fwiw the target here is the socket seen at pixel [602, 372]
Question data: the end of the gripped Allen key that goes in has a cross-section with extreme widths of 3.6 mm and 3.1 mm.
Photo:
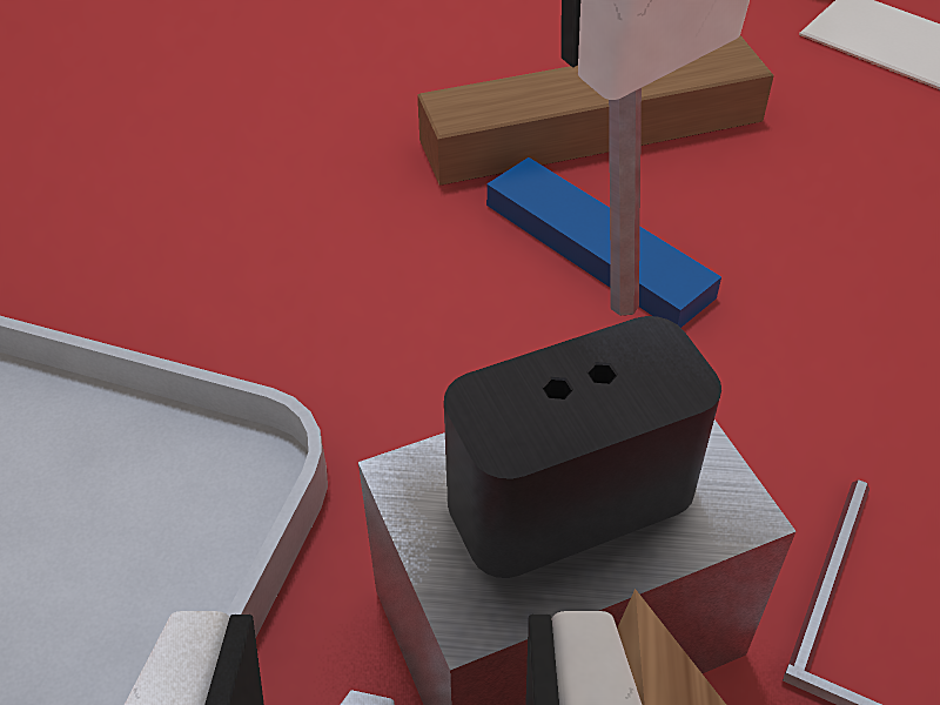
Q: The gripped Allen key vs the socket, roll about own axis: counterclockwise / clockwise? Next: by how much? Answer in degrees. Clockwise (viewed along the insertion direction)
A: counterclockwise, 11 degrees
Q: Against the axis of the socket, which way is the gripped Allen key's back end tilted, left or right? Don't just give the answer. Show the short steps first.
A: Lower end at [624, 309]
20 mm back along its center line: [625, 167]
If it were straight, that would be at [642, 185]
The difference has a component of 20.0 px left
At about 8.89 px/mm, that's 20.0 / 8.89 = 2.2 mm
Its back end leans asin(2.2 / 20) = 6° that way, so its lower end points right
Final answer: left
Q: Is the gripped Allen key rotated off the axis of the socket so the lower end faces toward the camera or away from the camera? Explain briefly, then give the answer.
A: If it were straight, the gripped Allen key would be seen about 44° from end-on
It's seen about 54° from end-on
Its back end leans 54 - 44 = 10° away from the camera, so its lower end points toward the camera
Final answer: toward
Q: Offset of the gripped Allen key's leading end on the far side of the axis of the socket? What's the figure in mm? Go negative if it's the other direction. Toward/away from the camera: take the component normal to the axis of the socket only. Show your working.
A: Lower end at [624, 309], socket at [602, 372]
Gap along the axis ≈ 16.7 mm
Pushed straight in, it lands at [612, 393]
Its miss has a component of 18.8 px toward the camera
Scale that way ≈ 5.5 px/mm
Offset = 18.8 / 5.5 = 3.4 mm
Final answer: -3.4
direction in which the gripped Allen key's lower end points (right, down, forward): [0.08, 0.78, 0.62]
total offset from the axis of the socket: 3.9 mm
